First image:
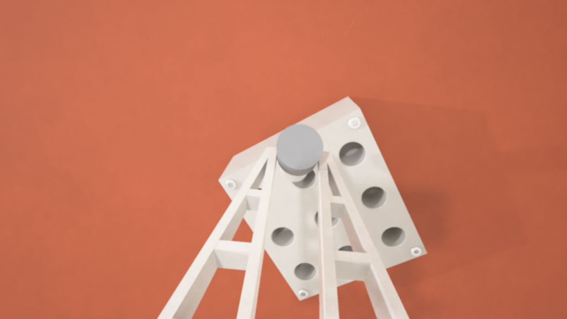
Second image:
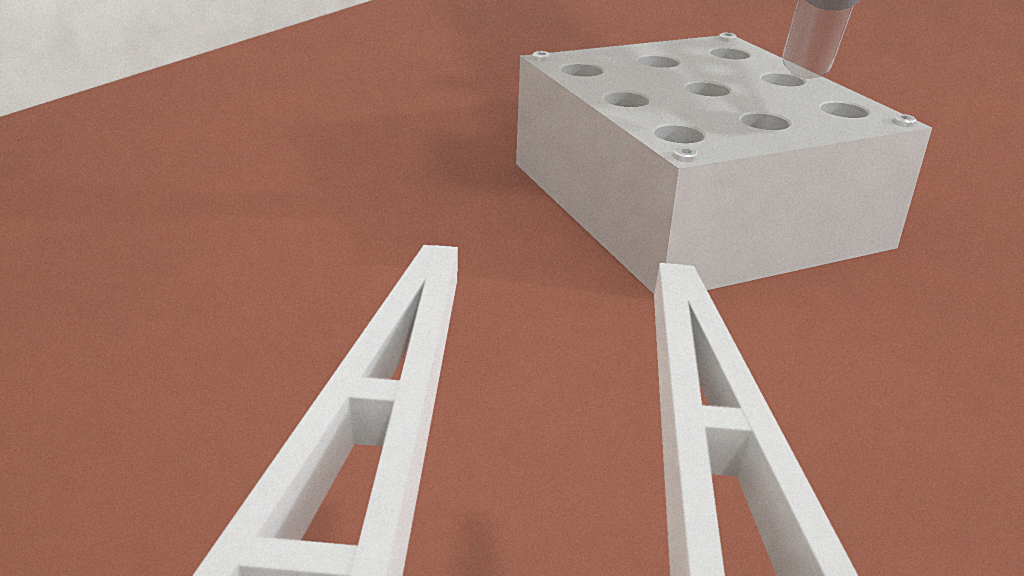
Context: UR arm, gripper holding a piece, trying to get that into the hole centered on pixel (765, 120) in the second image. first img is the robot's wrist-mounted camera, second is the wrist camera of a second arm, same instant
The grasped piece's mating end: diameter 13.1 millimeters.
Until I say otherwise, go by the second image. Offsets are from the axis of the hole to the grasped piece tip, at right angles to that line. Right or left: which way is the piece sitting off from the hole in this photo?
right

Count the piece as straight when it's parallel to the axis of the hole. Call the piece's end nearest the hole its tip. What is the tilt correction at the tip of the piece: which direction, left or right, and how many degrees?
Right, 4°

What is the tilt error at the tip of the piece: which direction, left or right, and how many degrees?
Left, 4°

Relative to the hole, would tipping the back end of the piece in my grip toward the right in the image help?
No

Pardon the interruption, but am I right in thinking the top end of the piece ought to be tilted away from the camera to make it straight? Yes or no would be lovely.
Yes

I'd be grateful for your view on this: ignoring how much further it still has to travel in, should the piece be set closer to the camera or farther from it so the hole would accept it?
farther

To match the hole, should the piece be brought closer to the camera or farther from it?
Farther

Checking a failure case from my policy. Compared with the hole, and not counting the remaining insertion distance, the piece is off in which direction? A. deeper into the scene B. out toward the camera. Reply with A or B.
B
